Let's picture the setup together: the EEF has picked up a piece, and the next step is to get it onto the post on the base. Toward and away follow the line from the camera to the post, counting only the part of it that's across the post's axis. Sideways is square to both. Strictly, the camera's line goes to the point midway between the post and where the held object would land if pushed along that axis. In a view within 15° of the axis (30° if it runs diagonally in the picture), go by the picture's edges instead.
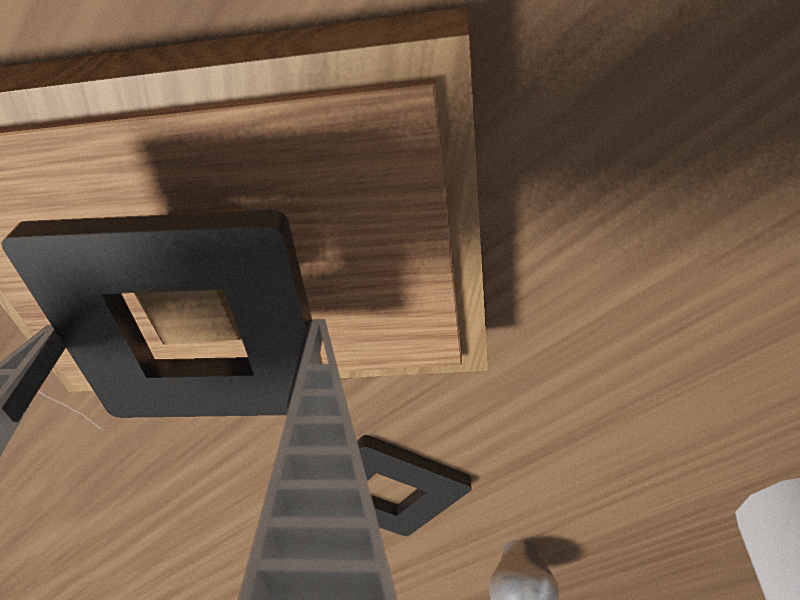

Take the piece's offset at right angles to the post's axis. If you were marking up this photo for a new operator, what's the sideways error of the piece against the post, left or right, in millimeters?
Right, 1.2 mm
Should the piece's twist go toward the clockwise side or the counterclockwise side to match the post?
counterclockwise
